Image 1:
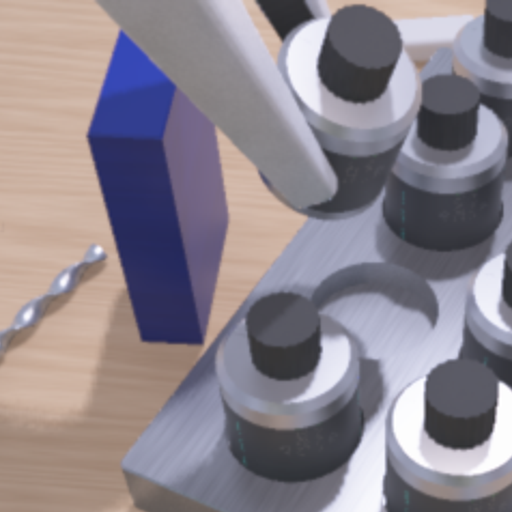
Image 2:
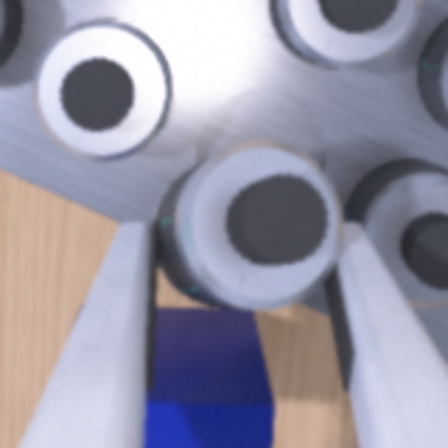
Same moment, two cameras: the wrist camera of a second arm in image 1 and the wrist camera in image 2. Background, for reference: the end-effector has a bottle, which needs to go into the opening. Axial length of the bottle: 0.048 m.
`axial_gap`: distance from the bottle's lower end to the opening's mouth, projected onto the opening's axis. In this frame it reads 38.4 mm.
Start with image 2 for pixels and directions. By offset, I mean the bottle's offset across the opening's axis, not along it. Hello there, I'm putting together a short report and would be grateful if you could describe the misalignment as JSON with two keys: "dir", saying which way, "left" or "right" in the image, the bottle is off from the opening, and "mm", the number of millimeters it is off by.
{"dir": "left", "mm": 13}

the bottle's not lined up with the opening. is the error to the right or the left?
to the left

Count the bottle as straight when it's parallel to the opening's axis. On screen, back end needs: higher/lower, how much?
Lower, 16°

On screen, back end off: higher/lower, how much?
Higher, 16°

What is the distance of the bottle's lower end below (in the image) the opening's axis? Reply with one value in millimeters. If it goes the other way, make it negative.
+14

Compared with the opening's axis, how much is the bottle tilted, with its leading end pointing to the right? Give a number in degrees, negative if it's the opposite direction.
-13
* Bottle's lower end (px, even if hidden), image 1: (319,166)
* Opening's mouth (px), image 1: (373,308)
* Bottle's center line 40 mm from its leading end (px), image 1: (356,61)
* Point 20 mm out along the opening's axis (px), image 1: (373,256)
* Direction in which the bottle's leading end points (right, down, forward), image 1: [-0.28, 0.32, 0.90]
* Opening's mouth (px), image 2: (261,155)
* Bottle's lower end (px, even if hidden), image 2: (219,235)
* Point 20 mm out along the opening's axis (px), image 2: (267,165)
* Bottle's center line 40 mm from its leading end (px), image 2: (272,222)
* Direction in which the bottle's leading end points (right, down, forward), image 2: [-0.22, 0.07, 0.97]
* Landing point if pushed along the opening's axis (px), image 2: (215,205)
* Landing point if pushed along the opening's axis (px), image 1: (326,274)

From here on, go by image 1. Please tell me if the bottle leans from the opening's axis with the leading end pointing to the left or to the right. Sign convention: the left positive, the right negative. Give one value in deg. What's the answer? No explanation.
+15

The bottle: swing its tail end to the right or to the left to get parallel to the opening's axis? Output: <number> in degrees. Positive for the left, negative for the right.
+15

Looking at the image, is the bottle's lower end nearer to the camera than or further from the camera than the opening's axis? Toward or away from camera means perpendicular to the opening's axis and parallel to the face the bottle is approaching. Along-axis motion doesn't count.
Further
